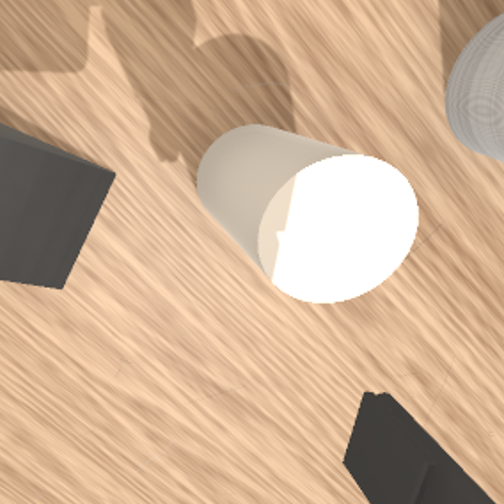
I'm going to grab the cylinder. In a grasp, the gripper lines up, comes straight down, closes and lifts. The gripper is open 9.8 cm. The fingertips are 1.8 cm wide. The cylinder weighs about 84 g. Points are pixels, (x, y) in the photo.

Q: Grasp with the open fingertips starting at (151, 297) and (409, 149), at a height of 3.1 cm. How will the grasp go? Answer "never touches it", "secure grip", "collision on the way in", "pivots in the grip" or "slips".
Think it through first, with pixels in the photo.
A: Way in: clear.
The fingers overlap it by 3.9 cm from their tips.
Width at the pads: 4.0 cm
Once gripped, the pads press on it about 5° from head-on.
Weight: about 84 g
Center of mass: (283, 199), 1.0 cm horizontally from the middle of where it's gripped
The pads can hold that.
Answer: secure grip
